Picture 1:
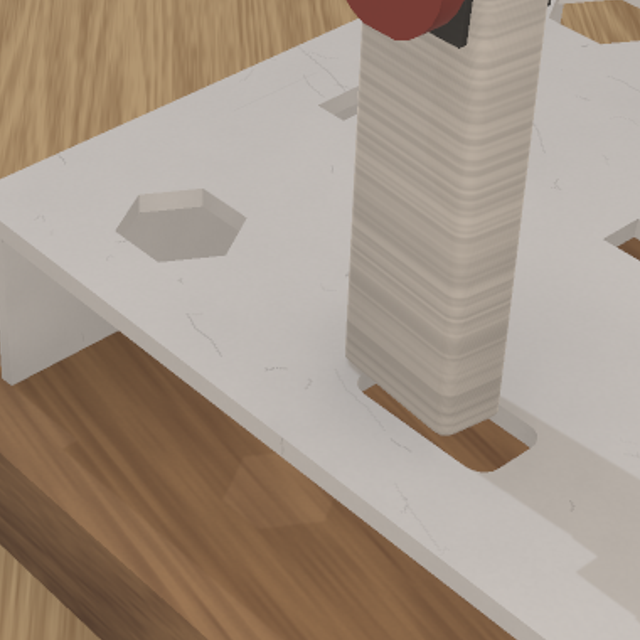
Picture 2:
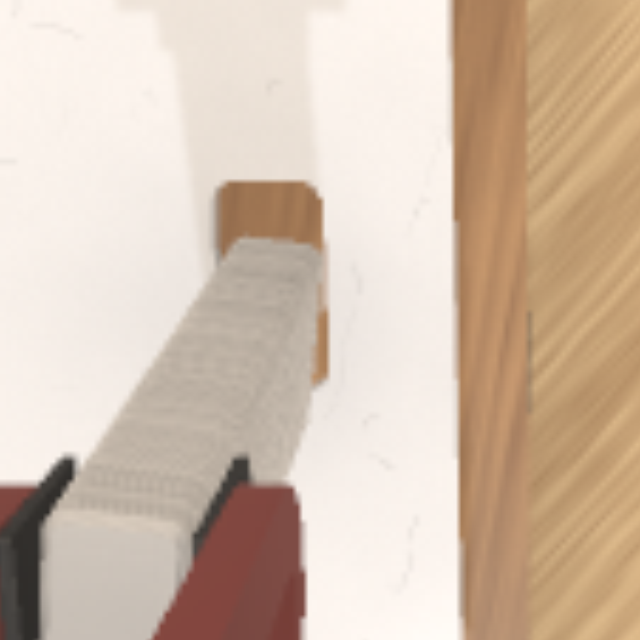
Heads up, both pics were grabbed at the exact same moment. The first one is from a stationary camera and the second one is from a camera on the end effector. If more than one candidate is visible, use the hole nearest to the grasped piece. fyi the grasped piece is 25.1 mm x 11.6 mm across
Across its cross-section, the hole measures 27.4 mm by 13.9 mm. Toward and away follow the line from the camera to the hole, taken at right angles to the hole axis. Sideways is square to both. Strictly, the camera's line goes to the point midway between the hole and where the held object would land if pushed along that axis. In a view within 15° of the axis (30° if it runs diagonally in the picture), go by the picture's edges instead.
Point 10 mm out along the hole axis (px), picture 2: (258, 307)

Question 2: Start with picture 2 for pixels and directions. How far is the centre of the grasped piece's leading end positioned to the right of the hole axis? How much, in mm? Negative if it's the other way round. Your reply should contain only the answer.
3

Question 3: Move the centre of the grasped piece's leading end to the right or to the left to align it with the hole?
Left

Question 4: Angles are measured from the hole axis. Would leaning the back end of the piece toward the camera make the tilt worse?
No

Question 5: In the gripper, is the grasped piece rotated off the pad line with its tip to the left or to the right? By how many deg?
1 degree right
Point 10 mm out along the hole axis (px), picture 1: (453, 358)

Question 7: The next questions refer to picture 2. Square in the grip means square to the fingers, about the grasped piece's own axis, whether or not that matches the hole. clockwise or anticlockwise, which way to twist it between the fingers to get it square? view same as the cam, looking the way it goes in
anticlockwise

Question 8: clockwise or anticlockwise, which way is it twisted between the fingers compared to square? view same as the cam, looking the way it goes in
clockwise
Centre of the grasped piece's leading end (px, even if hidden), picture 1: (419, 385)

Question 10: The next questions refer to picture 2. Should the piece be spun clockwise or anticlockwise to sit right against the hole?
anticlockwise
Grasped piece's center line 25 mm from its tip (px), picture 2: (236, 403)
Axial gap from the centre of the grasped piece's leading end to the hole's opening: 1 mm
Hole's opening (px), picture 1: (445, 409)
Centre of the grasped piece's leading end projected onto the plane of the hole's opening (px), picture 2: (272, 332)
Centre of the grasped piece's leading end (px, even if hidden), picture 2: (271, 334)
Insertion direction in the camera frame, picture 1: [0.01, 0.74, 0.67]
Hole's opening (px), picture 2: (271, 288)
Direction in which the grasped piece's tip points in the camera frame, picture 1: [0.04, 0.78, 0.63]
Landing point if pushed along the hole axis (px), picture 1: (418, 389)
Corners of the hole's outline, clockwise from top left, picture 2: (209, 180), (321, 180), (330, 392), (222, 393)
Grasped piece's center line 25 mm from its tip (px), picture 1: (431, 246)

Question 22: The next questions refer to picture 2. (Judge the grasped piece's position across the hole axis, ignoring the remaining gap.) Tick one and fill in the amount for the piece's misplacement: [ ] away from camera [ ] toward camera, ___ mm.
Away from camera, 5 mm

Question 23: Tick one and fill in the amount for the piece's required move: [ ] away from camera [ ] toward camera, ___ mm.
Toward camera, 5 mm

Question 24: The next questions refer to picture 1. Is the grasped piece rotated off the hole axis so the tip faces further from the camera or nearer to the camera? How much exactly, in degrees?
3 degrees nearer

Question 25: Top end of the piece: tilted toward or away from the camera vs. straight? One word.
away
